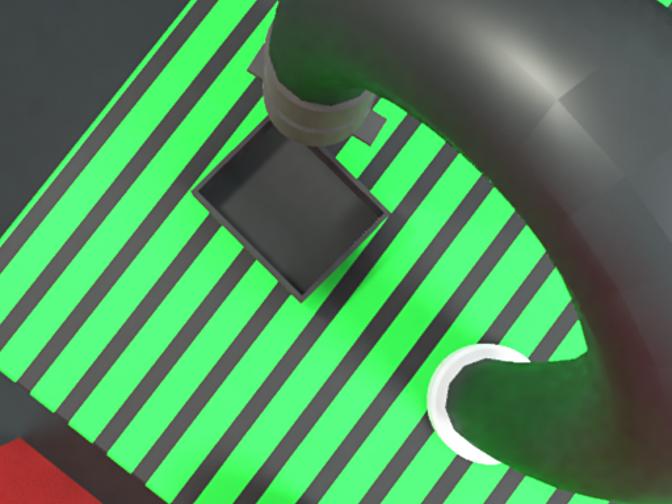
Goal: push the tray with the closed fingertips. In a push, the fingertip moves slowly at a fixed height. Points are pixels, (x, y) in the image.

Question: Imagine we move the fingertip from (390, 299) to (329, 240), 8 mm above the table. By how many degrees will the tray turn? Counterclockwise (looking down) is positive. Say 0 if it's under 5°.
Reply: 0
